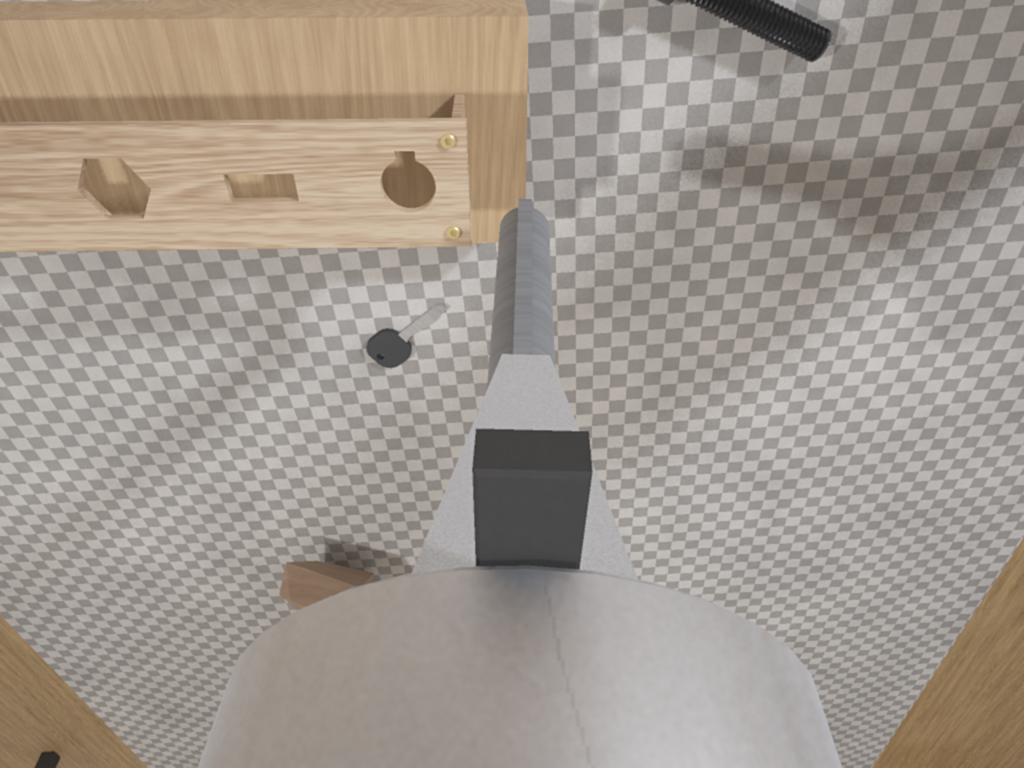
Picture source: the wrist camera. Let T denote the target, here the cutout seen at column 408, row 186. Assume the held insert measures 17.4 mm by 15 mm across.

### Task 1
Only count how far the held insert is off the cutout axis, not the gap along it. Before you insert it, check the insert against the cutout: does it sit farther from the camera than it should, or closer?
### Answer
Farther
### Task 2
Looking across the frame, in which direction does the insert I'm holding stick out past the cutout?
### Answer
To the right.
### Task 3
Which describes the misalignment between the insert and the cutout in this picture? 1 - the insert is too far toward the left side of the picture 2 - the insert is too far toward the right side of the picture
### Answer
2
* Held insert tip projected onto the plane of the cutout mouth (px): (522, 209)
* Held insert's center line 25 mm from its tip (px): (523, 271)
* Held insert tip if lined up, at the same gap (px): (403, 204)
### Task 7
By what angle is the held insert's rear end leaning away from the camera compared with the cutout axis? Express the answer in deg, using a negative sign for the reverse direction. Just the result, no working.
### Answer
2
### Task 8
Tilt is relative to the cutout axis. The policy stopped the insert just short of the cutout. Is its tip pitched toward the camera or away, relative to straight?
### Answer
Its tip is pitched toward the camera.
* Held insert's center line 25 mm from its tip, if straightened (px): (528, 270)
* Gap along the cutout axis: 13 mm
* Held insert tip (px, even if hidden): (524, 228)
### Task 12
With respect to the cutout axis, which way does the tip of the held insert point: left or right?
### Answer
Right
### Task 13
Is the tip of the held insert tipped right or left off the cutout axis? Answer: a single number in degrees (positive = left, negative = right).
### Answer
-3
